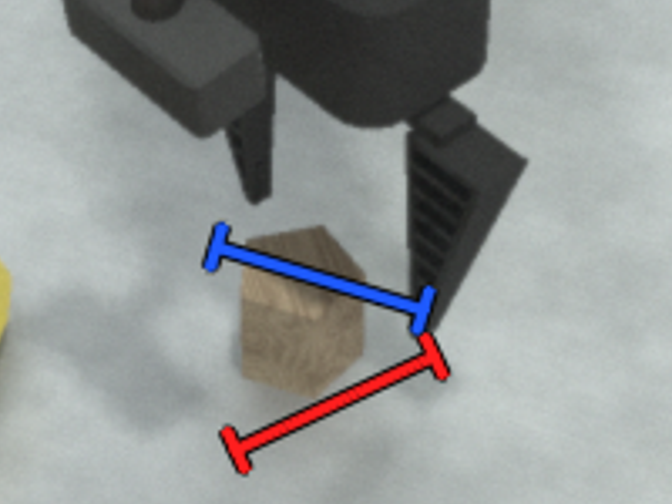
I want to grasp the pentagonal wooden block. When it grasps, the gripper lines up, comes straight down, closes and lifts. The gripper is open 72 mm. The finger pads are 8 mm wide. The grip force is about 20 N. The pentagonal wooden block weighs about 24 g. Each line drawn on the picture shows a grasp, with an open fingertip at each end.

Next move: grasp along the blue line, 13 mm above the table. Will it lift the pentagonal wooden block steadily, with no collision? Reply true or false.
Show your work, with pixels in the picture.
Open fingertips: (216, 247) and (423, 310)
Way in: clear.
The fingers overlap it by 25 mm from their tips.
They meet a corner or a slope.
That's too steep for friction to hold.
Answer: false
